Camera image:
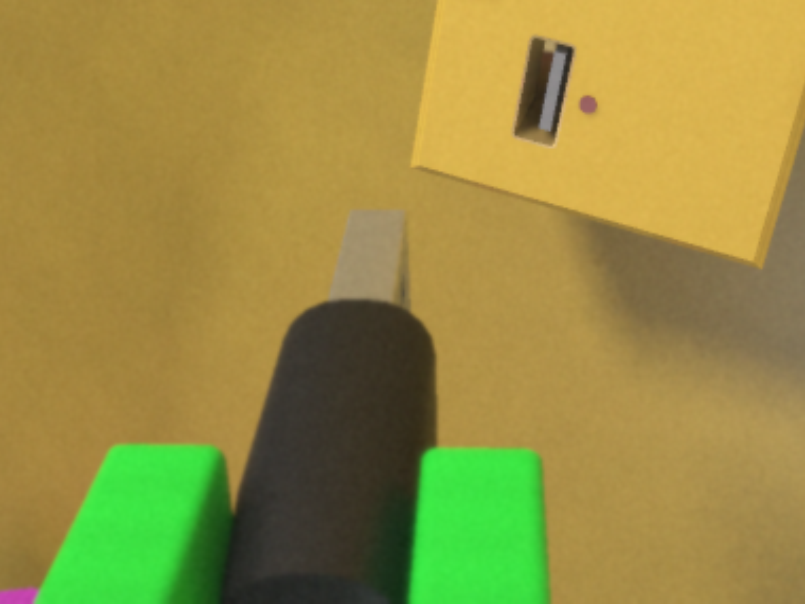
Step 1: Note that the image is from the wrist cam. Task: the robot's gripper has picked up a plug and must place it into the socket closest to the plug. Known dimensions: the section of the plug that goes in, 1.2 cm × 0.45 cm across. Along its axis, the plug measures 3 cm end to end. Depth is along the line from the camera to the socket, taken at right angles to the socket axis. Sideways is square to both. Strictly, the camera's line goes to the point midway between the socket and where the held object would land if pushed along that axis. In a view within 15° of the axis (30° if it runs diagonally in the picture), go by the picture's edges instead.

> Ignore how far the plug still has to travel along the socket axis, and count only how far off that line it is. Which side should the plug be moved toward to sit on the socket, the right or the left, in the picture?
right

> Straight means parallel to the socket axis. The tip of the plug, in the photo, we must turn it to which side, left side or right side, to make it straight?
right

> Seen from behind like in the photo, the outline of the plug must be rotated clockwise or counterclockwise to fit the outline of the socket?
clockwise

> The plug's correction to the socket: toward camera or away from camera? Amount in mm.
Toward camera, 6.2 mm.

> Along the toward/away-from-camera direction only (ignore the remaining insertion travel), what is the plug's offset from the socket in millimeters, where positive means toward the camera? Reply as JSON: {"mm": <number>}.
{"mm": -6.2}

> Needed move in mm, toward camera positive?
6.2 mm
